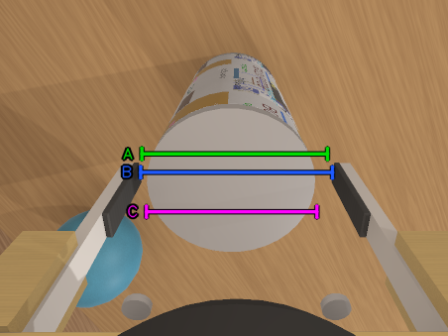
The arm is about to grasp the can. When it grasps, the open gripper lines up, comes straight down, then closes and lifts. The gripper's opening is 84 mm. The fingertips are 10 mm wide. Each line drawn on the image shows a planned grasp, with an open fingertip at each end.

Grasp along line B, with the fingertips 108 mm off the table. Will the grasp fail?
No.
